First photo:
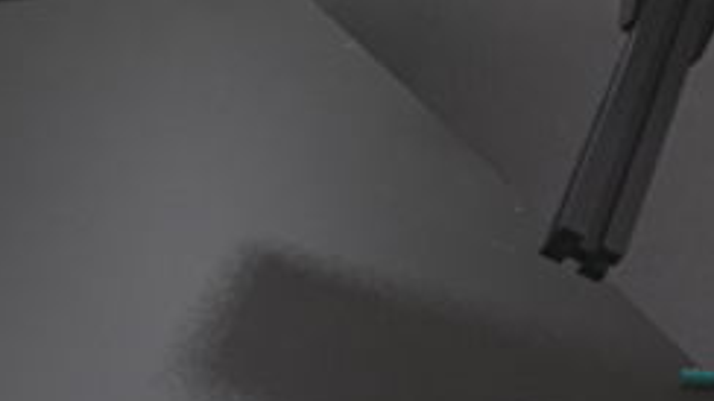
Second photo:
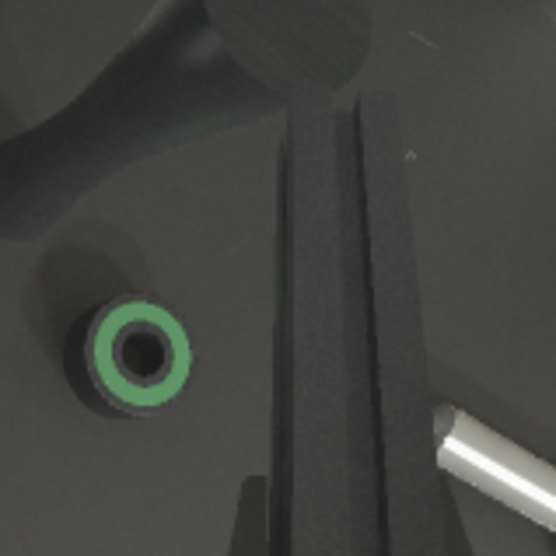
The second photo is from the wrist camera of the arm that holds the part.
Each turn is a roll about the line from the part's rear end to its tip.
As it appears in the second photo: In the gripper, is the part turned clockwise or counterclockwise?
clockwise
